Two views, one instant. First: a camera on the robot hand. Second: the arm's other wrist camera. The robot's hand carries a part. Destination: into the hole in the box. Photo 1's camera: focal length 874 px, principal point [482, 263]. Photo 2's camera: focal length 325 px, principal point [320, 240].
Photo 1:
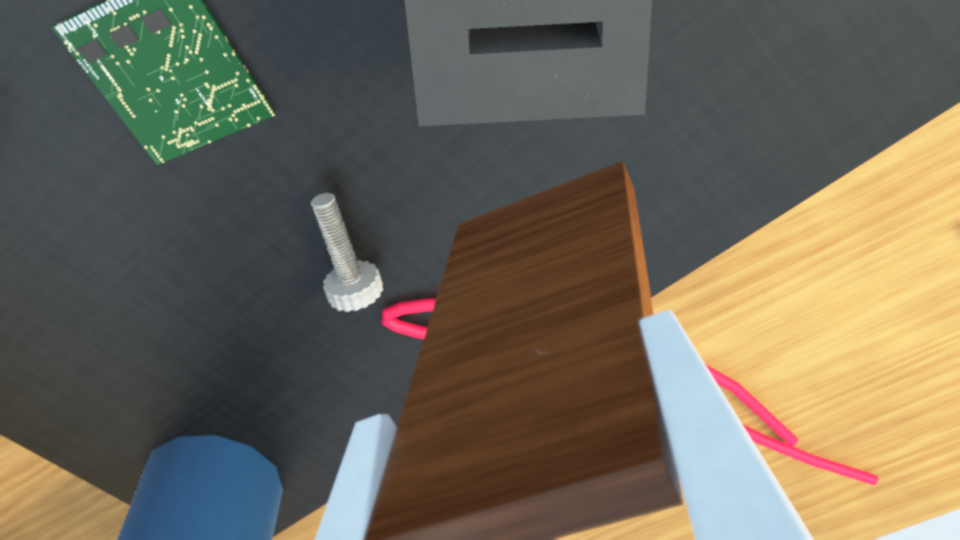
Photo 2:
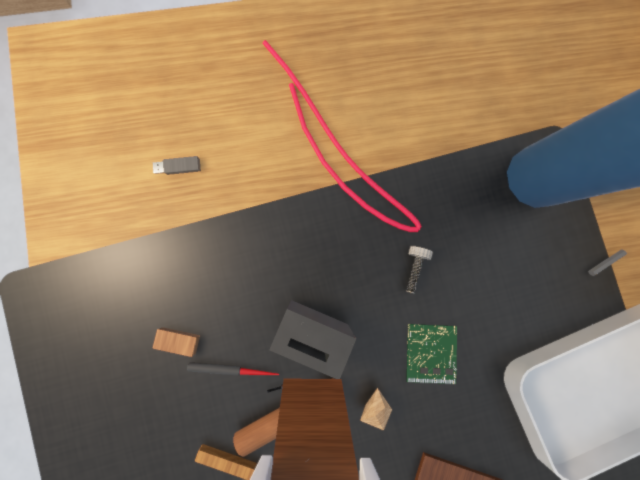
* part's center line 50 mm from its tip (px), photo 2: [313, 442]
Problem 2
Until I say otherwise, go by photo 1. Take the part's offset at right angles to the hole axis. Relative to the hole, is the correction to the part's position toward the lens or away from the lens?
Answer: Toward the lens
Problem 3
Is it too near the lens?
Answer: No
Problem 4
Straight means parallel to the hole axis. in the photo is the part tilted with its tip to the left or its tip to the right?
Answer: right
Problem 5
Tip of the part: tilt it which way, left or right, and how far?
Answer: 4° to the left
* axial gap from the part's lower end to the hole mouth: 82.9 mm
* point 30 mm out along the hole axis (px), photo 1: [541, 84]
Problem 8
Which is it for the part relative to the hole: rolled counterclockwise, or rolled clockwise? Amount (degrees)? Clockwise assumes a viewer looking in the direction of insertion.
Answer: counterclockwise, 22°
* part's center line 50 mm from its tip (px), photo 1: [533, 327]
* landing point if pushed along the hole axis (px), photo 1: [526, 46]
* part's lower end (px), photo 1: [544, 206]
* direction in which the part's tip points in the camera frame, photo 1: [0.10, -0.44, 0.89]
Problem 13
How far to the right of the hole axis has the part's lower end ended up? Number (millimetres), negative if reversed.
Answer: -2.7
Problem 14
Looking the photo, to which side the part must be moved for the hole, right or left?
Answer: Right
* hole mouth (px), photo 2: [308, 350]
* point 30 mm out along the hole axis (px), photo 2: [308, 360]
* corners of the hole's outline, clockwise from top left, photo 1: [467, 28], [603, 21], [602, 47], [469, 54]
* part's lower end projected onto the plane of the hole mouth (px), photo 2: [312, 348]
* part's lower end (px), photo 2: [312, 383]
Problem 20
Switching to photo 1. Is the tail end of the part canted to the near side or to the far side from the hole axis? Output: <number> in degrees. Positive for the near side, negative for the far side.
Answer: 11
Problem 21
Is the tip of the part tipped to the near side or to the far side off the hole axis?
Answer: far side
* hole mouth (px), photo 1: [535, 38]
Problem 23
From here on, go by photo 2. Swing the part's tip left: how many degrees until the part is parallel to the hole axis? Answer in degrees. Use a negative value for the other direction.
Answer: -1
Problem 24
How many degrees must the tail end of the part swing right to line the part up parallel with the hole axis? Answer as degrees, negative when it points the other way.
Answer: -1
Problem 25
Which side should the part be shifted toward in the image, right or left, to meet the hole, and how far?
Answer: Left, 3.2 mm
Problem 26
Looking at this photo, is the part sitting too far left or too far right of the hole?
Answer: It's sitting too far right.
